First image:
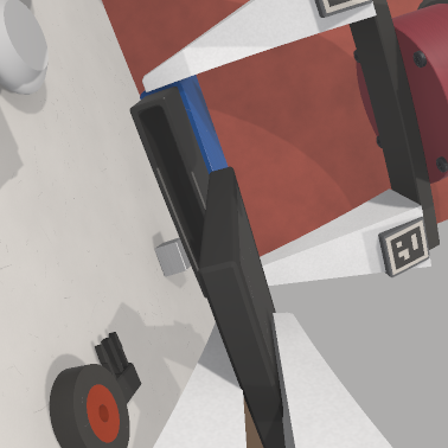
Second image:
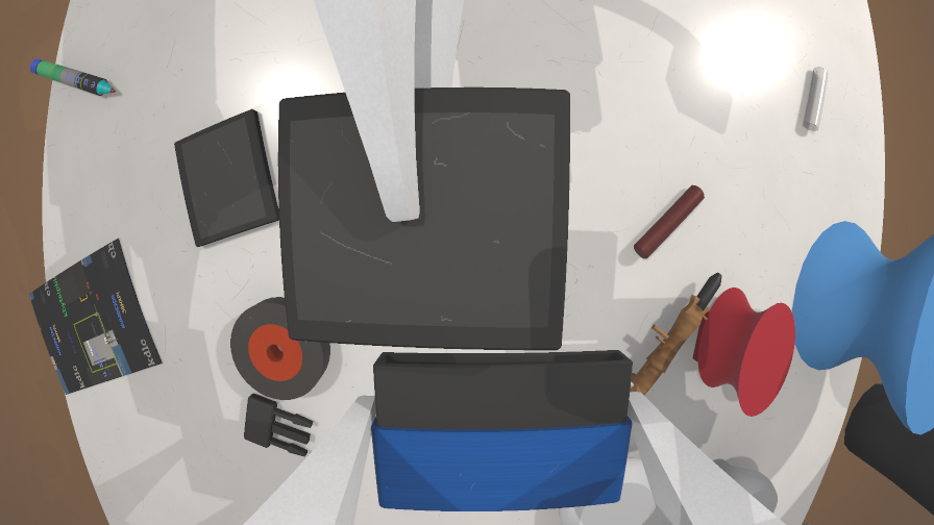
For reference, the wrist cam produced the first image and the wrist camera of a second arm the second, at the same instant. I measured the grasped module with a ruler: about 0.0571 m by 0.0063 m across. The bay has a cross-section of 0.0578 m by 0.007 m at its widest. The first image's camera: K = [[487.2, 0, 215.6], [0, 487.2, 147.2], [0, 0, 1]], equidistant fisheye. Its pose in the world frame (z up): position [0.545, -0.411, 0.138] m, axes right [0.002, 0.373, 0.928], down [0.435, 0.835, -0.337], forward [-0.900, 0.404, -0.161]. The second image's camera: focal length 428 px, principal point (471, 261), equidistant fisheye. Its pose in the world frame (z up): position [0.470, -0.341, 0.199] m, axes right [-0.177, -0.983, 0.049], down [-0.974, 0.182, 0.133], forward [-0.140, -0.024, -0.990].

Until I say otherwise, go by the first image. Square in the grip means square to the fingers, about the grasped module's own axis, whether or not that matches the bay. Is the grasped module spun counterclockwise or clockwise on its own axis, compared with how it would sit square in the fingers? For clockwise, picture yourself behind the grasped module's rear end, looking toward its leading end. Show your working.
Across its leading end, its midline runs from (241, 267) to (259, 262)
Square in the fingers, that would run from (241, 265) to (259, 265)
So it's rolled about 16° counterclockwise
Final answer: Counterclockwise
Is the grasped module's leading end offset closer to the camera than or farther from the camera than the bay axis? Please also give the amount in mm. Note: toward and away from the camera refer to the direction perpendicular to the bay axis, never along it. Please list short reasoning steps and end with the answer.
The first image: leading end at (250, 265), bay at (185, 206)
The second image: leading end at (420, 343), bay at (504, 359)
Let g be the gap along the axis, d the offset away from the first image's camera, and s the offset to the right in the first image
s ≈ 20.9 mm
In the first image it looks 7.8 mm out along the axis: 0.44 g + 0.88 d - 0.16 s = 7.8
In the second image it looks 2.8 mm out along the axis: 0.95 g + 0.13 d - 0.27 s = 2.8
Solving: g = 7.7 mm, d = 8.8 mm
Final answer: 8.8 mm farther
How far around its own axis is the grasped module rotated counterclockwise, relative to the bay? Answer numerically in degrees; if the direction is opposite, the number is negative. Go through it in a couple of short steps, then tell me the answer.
Across its leading end, its midline runs from (241, 267) to (259, 262)
Matched to the bay, that would run from (241, 267) to (258, 262)
So it's rolled about 2° clockwise
Final answer: -2
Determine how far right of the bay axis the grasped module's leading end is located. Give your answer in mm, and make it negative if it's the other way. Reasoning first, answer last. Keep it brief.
Leading end at (250, 265), bay at (185, 206)
Gap along the axis ≈ 7.5 mm
Pushed straight in, it lands at (251, 251)
Its miss has a component of 74.9 px right
Scale that way ≈ 3.58 px/mm
Offset = 74.9 / 3.58 = 20.9 mm
Final answer: 20.9
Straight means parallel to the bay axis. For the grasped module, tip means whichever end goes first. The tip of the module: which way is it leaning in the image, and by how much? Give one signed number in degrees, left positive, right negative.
5°
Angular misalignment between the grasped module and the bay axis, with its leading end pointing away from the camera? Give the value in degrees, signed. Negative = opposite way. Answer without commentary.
3
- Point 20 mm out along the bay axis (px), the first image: (171, 240)
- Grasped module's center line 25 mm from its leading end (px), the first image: (254, 318)
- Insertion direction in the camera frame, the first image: [0.12, -0.30, 0.95]
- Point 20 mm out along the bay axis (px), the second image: (505, 275)
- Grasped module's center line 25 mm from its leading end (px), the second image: (418, 221)
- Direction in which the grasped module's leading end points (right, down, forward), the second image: [-0.01, 0.98, 0.18]
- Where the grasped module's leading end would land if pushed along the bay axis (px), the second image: (421, 377)
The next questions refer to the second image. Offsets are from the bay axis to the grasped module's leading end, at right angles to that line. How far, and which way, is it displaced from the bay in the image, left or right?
18.5 mm left
